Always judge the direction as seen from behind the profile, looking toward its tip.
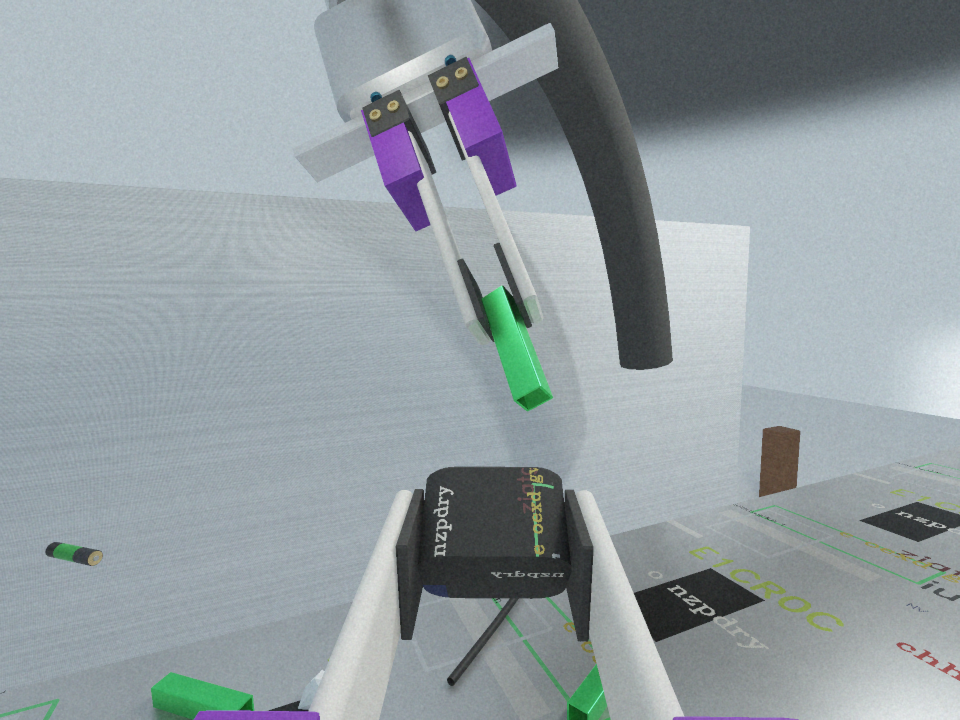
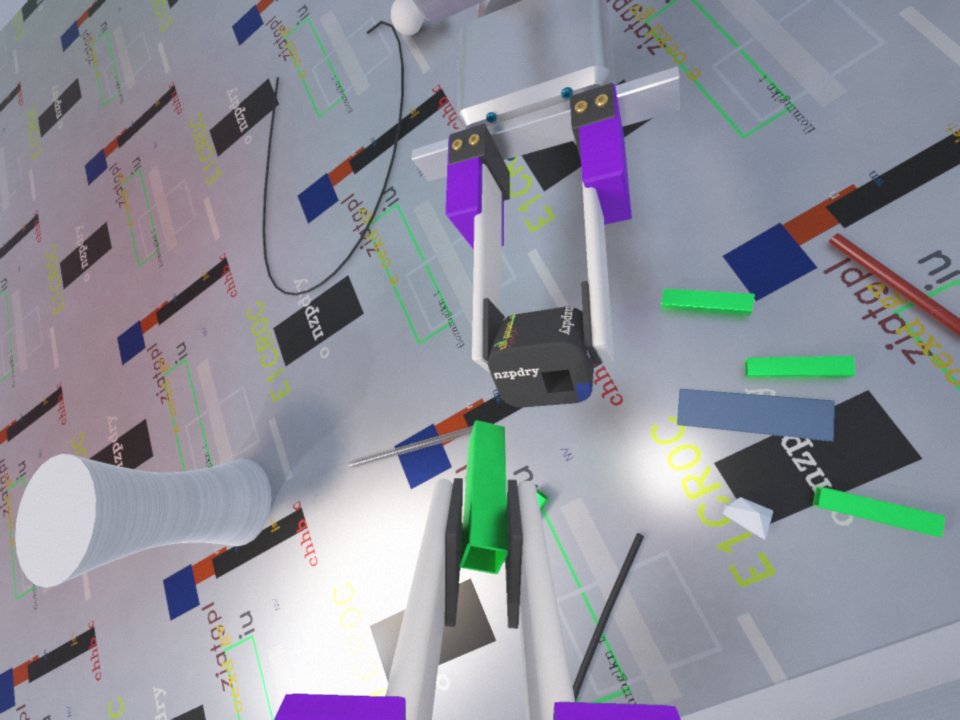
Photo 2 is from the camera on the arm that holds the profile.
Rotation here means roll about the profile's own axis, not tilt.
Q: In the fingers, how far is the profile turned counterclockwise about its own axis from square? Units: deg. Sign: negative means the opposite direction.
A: -13
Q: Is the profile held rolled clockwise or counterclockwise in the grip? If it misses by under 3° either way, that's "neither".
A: Clockwise
